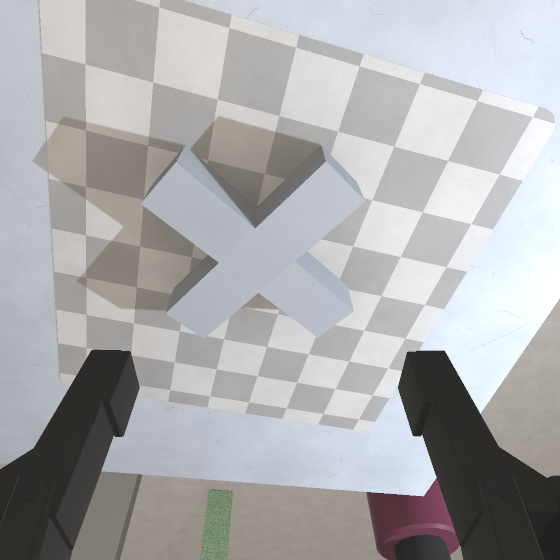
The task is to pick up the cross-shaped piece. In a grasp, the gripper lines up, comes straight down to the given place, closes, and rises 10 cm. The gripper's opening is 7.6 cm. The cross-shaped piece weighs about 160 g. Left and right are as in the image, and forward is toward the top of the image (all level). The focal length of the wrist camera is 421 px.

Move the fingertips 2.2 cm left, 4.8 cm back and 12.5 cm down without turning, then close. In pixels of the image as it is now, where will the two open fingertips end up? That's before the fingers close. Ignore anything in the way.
(170, 268) and (299, 269)

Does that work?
No.
